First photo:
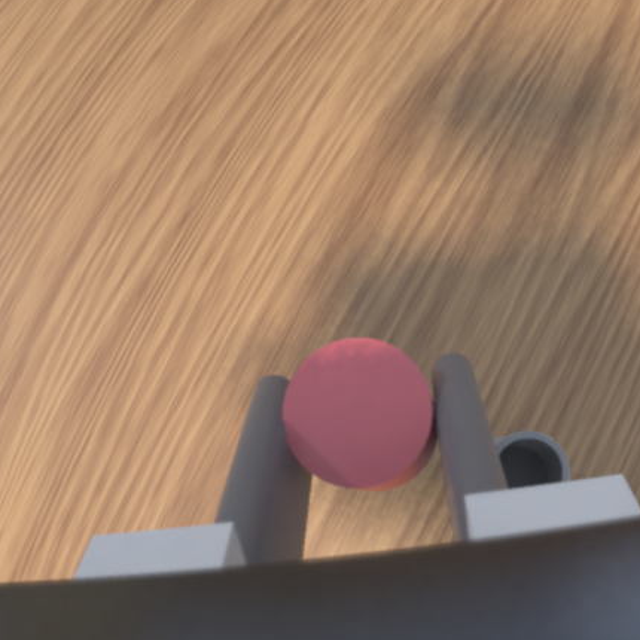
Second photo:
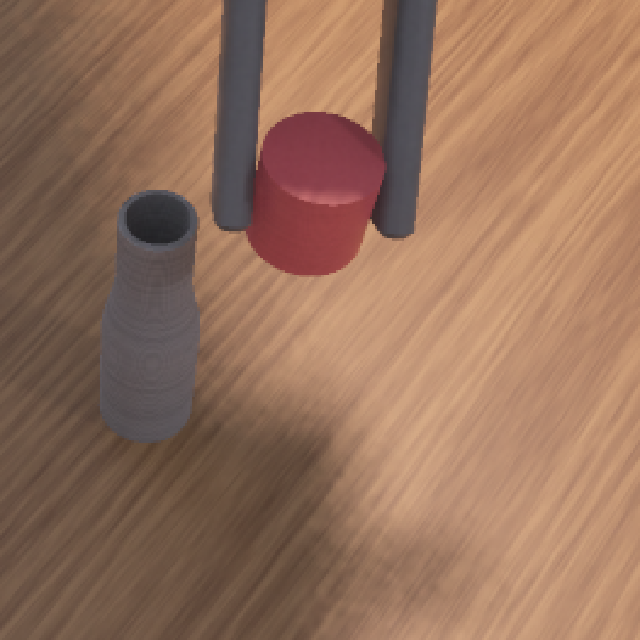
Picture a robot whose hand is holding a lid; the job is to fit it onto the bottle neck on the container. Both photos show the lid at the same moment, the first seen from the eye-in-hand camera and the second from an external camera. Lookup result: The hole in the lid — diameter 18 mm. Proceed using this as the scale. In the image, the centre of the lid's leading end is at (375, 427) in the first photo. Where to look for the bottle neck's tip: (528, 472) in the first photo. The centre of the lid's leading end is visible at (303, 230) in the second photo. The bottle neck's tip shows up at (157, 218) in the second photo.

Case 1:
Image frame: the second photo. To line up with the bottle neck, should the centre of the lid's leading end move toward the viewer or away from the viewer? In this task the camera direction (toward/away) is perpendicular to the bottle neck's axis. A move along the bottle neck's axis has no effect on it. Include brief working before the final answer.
Leading end at (303, 230), bottle neck at (157, 218)
Gap along the axis ≈ 11.6 mm
Pushed straight on, it lands at (296, 267)
Its miss has a component of 31.7 px toward the viewer
Scale that way ≈ 3.84 px/mm
Offset = 31.7 / 3.84 = 8.3 mm
So: Away
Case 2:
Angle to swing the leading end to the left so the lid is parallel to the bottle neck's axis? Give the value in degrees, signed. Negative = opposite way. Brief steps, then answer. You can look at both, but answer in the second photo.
Leading end at (303, 230)
20 mm back along its center line: (322, 162)
If it were straight, that would be at (315, 161)
The difference has a component of 6.3 px to the right
At about 5.52 px/mm, that's 6.3 / 5.52 = 1.1 mm
Its back end leans asin(1.1 / 20) = 3° that way, so its leading end points to the left
So: -3
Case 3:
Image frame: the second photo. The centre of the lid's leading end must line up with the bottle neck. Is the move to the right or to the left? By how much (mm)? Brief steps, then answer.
Leading end at (303, 230), bottle neck at (157, 218)
Gap along the axis ≈ 11.6 mm
Pushed straight on, it lands at (296, 267)
Its miss has a component of 143.3 px to the right
Scale that way ≈ 4.98 px/mm
Offset = 143.3 / 4.98 = 28.8 mm
So: 28.8 mm left
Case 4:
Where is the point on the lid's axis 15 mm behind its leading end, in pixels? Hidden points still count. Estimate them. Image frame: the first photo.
(362, 417)
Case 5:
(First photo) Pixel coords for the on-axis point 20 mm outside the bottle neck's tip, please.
(545, 466)
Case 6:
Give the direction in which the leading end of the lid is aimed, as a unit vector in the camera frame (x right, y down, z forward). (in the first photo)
[0.01, 0.13, 0.99]
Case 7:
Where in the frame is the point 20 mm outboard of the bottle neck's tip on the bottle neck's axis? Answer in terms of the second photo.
(162, 153)
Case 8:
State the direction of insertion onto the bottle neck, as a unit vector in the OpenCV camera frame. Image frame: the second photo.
[0.02, 0.60, 0.80]
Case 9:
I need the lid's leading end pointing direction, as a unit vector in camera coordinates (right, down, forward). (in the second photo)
[-0.03, 0.60, 0.80]
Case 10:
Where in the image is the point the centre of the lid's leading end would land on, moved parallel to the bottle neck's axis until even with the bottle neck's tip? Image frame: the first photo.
(380, 434)
